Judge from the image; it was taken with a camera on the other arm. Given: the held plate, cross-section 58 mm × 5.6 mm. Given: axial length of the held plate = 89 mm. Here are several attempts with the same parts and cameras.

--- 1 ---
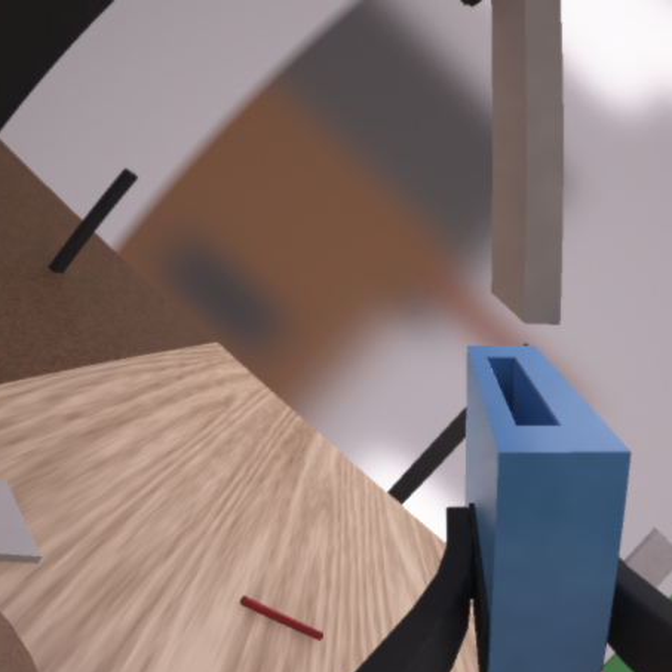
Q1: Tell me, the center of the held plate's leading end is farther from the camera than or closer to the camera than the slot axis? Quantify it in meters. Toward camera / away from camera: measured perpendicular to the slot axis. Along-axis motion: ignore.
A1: 0.0000 m
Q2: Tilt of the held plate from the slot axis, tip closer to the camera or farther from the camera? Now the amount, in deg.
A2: 0°
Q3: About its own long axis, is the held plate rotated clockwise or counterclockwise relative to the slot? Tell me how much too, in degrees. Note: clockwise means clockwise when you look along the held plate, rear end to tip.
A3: 0°
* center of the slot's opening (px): [515, 383]
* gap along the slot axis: 0.0159 m

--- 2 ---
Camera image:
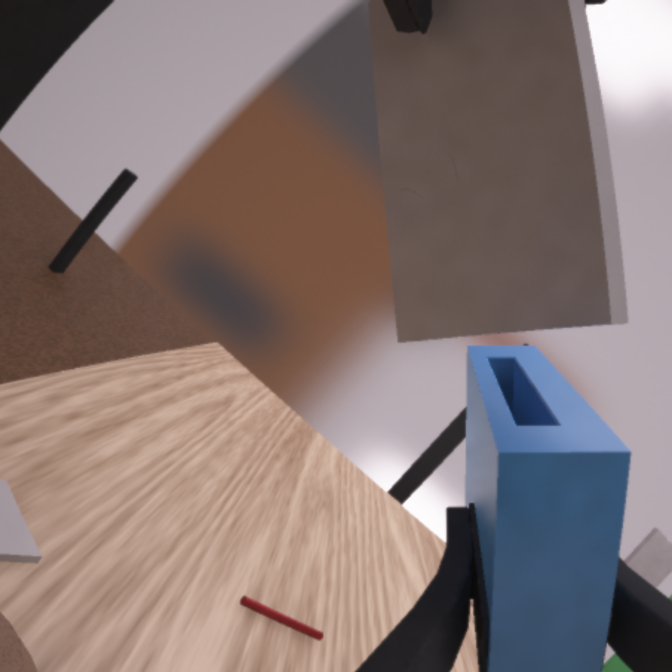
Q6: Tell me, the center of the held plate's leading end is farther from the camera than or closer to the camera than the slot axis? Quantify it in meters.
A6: farther, 0.0011 m
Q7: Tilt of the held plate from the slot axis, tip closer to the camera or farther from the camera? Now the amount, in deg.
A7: closer, 8°
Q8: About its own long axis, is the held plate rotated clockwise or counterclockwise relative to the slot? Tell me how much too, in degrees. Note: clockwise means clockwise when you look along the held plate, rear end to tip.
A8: counterclockwise, 42°
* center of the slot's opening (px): [515, 383]
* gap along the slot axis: 0.0100 m

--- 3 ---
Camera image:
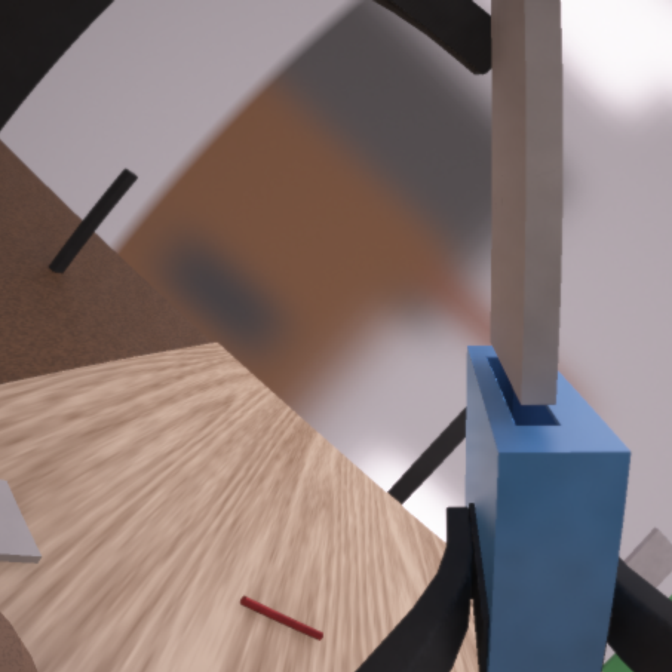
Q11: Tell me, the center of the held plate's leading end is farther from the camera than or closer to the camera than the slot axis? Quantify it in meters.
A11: 0.0000 m
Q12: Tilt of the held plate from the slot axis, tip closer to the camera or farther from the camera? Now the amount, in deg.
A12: farther, 1°
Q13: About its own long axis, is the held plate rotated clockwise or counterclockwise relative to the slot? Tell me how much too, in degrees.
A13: 0°
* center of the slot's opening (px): [515, 383]
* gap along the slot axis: 0.0034 m

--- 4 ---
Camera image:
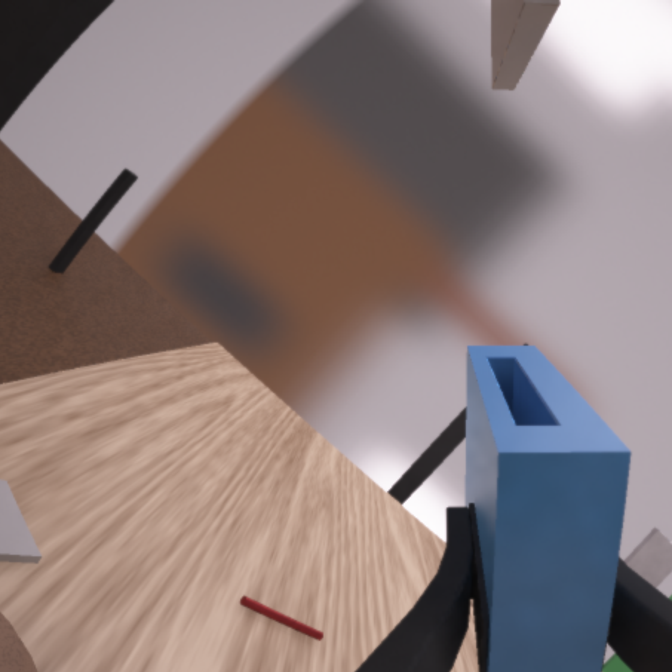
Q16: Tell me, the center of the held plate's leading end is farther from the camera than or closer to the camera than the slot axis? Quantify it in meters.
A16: 0.0000 m
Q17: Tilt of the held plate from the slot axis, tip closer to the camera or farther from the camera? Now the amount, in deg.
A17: 0°
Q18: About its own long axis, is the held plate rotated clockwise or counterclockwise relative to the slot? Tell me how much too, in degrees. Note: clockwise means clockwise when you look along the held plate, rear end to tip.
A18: 0°
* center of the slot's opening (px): [515, 383]
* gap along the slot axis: 0.0664 m

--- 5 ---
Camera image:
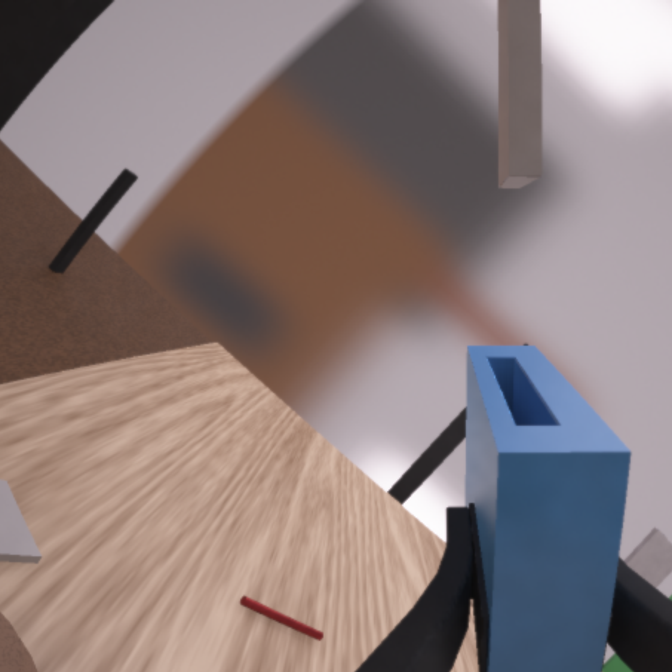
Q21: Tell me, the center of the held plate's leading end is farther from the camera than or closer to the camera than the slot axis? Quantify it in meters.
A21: farther, 0.0127 m
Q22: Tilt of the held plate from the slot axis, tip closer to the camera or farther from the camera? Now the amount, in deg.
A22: farther, 3°
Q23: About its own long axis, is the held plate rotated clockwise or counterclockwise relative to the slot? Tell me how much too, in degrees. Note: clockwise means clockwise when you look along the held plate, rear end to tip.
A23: clockwise, 4°
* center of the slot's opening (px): [515, 383]
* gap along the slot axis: 0.0413 m

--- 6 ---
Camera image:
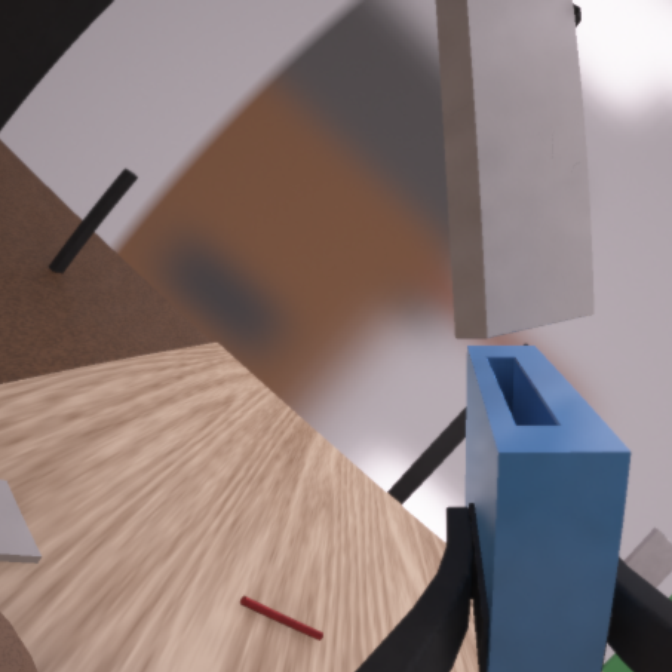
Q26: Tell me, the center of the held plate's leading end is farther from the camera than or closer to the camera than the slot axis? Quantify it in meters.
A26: closer, 0.0021 m
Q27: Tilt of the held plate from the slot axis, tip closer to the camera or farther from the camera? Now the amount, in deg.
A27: closer, 3°
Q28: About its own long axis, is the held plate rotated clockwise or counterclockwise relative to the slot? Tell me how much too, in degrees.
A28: clockwise, 30°
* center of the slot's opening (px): [515, 383]
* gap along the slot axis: 0.0126 m

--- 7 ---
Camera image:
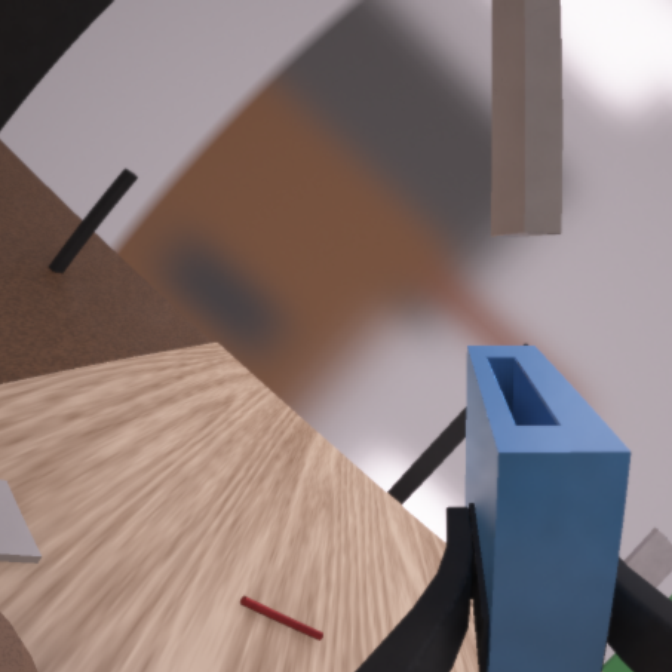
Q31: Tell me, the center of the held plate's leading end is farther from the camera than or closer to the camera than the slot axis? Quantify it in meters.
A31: closer, 0.0003 m
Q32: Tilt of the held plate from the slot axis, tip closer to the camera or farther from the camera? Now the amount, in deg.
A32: 0°
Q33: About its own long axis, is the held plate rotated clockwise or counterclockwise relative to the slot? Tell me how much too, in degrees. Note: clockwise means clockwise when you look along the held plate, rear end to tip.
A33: 0°
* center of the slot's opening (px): [515, 383]
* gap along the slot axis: 0.0297 m
